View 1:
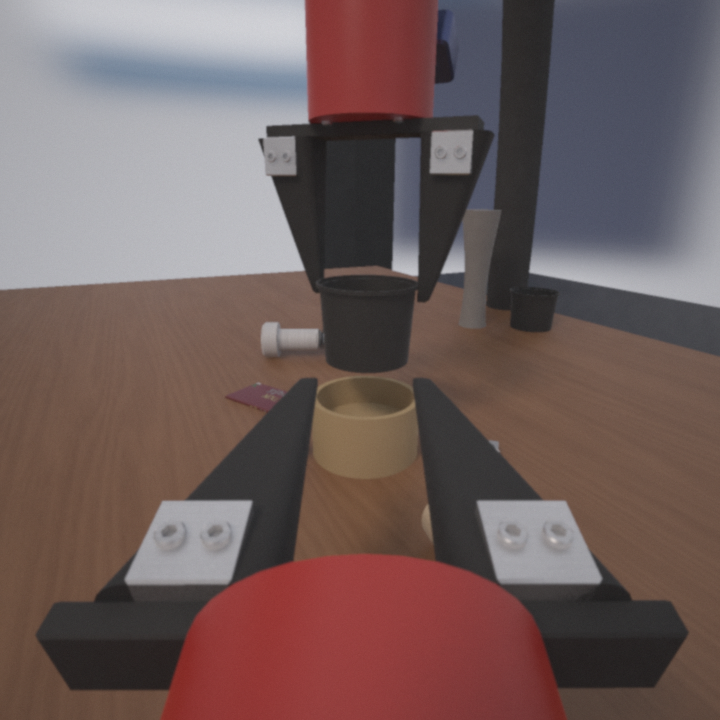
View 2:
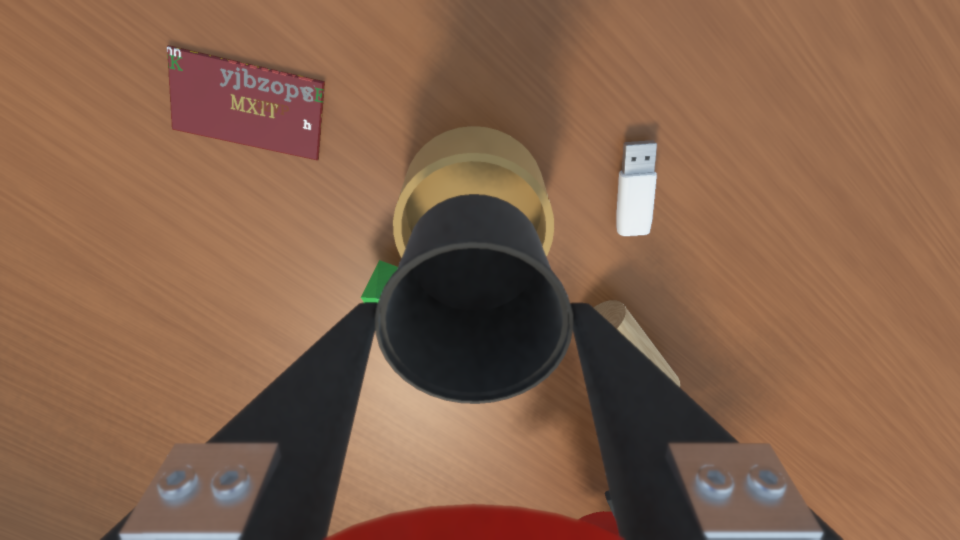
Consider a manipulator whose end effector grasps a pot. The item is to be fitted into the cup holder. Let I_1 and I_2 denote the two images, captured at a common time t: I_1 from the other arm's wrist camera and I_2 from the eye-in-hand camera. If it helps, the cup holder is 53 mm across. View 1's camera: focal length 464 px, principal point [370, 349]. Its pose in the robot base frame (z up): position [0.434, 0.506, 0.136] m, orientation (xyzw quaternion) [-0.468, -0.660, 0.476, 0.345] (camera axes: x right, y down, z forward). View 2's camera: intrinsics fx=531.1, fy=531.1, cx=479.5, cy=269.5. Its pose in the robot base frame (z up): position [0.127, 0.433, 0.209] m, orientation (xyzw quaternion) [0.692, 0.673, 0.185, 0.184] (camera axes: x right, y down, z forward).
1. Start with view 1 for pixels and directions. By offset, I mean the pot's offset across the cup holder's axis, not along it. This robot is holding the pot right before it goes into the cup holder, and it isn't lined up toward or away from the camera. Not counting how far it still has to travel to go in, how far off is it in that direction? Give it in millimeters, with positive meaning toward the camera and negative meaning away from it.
-0.8 mm
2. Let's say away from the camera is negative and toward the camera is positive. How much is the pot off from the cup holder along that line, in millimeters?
-0.8 mm
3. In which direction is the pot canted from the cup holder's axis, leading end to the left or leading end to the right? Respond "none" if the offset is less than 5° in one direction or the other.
none
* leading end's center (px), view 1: [366, 358]
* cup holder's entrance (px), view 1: [365, 395]
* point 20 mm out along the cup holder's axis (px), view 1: [365, 360]
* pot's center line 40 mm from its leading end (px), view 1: [367, 284]
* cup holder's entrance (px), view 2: [473, 231]
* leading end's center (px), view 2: [474, 256]
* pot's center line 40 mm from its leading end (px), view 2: [474, 328]
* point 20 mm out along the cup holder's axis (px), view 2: [473, 257]
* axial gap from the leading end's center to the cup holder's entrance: 20.9 mm
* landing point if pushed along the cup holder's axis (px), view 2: [474, 228]
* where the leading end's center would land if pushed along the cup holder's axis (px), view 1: [366, 394]
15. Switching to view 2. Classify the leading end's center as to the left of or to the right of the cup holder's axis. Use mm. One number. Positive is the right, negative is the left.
0.2
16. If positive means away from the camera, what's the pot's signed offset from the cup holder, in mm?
-0.9 mm
